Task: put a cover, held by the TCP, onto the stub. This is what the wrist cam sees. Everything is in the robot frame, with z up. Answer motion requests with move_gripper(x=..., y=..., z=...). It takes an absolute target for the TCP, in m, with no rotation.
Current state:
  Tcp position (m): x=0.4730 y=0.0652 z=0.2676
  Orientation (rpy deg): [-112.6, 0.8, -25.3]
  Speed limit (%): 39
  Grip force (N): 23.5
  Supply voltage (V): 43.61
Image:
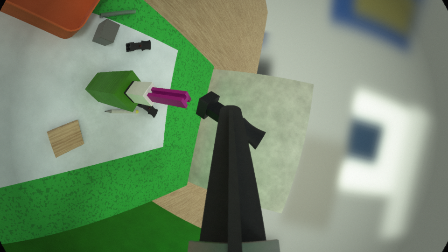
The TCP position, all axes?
x=0.4730 y=0.0652 z=0.2676
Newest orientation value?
[-112.6, 0.8, -25.3]
